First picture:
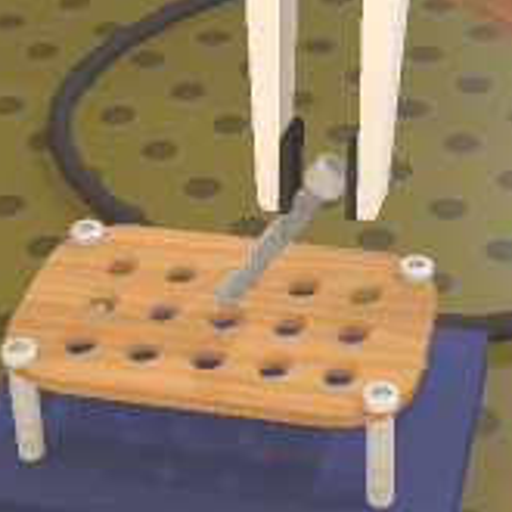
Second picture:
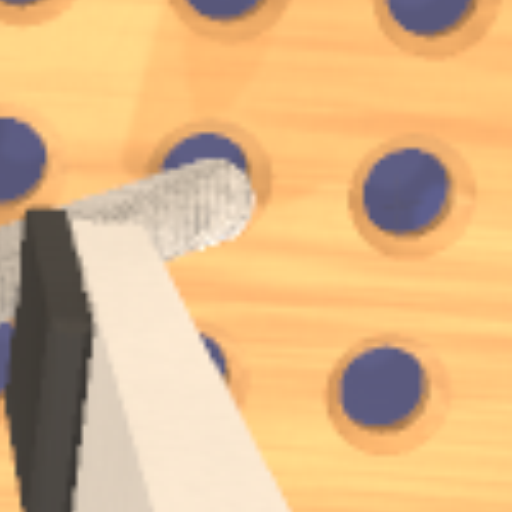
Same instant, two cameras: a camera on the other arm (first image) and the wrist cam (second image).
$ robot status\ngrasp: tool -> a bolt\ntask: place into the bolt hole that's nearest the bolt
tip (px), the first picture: (223, 299)
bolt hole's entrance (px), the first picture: (224, 315)
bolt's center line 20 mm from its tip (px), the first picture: (280, 232)
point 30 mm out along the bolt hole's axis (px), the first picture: (217, 185)
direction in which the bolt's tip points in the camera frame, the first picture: [-0.57, 0.67, 0.48]
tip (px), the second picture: (218, 197)
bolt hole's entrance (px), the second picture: (208, 181)
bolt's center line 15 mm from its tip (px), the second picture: (99, 239)
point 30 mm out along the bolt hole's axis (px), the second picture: (300, 292)
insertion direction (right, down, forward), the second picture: [0.01, -0.18, 0.98]
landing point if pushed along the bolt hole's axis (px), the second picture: (208, 185)
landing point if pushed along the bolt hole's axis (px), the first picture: (224, 315)

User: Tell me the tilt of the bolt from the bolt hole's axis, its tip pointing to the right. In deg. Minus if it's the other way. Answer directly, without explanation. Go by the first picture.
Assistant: -33.9

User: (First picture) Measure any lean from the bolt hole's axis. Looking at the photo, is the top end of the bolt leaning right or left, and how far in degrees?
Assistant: Right, 33.9°

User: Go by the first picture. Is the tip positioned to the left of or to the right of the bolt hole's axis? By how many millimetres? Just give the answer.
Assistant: 0 mm

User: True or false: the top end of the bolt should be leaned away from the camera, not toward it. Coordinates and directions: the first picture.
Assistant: True
